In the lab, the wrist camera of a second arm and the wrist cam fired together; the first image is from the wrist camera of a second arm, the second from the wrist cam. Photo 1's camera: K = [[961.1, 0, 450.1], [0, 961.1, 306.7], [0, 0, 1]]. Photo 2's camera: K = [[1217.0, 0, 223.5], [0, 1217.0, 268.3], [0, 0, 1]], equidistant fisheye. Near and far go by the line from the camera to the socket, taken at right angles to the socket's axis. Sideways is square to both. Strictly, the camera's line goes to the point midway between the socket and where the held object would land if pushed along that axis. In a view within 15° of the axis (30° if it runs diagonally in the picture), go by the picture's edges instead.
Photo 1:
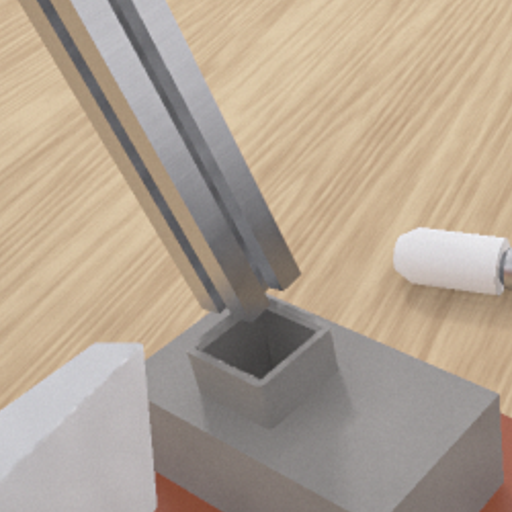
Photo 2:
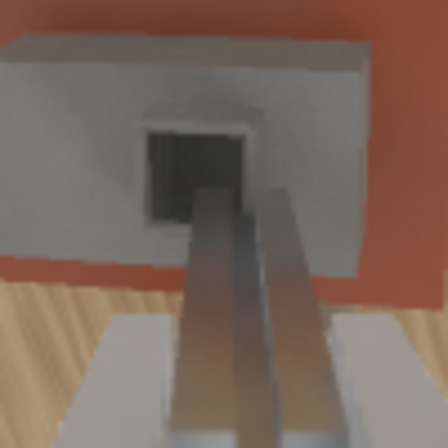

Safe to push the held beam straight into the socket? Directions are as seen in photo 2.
Not yet. Swing the held beam's rear end 6° left and 12° to the far side, pivoting on its tip. Shift the held beam 10.9 mm left and 2.7 mm to the near side. Then guide it straight in.
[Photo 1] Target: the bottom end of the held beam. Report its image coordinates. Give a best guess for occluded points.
(251, 291)
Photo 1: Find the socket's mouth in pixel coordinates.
(258, 337)
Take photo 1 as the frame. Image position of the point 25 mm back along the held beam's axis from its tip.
(195, 188)
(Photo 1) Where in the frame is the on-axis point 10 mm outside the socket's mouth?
(248, 296)
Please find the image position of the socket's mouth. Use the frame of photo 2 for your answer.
(194, 181)
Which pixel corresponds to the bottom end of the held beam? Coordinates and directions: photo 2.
(241, 231)
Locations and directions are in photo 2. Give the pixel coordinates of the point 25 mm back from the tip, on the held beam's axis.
(243, 271)
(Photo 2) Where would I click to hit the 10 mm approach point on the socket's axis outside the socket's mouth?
(181, 200)
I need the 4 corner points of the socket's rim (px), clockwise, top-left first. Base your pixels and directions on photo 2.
(146, 133), (241, 137), (241, 228), (149, 223)
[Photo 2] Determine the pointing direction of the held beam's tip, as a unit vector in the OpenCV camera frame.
[0.00, -0.26, 0.97]
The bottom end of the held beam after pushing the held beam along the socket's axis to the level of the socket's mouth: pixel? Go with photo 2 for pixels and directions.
(244, 225)
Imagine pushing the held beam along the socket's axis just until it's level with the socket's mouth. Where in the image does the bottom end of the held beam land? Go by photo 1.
(254, 303)
